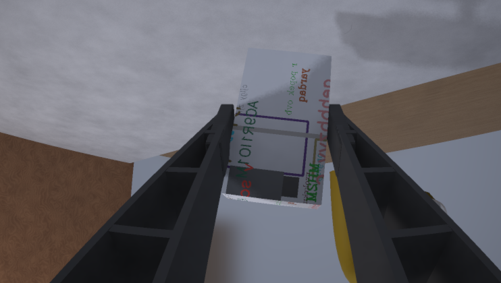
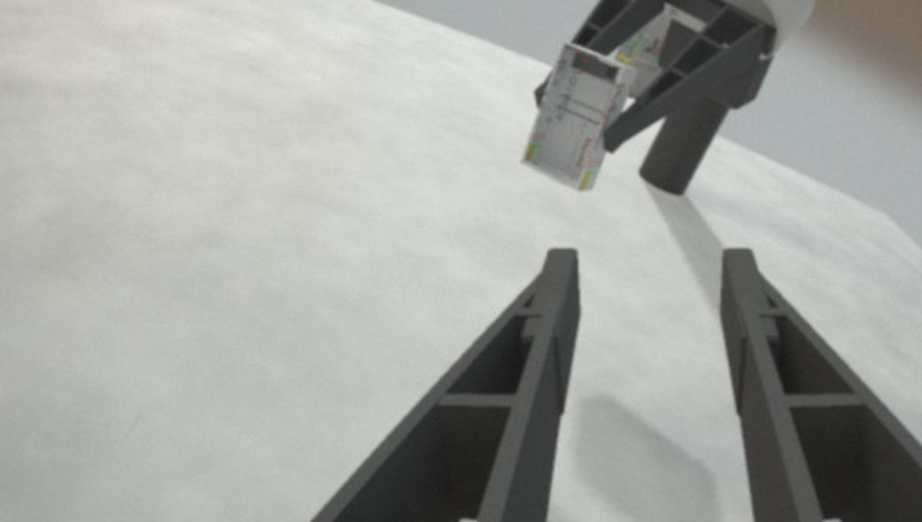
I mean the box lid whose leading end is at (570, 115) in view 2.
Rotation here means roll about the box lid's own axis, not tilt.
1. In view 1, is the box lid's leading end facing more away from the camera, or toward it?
away

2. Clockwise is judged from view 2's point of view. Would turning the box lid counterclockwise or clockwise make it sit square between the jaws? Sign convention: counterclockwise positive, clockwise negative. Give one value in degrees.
-7

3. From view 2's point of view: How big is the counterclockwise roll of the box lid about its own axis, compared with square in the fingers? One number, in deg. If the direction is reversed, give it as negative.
7

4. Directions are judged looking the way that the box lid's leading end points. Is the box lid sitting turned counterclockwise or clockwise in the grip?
clockwise

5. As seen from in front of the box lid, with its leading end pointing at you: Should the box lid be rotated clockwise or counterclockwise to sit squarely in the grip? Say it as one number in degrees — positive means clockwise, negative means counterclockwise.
7
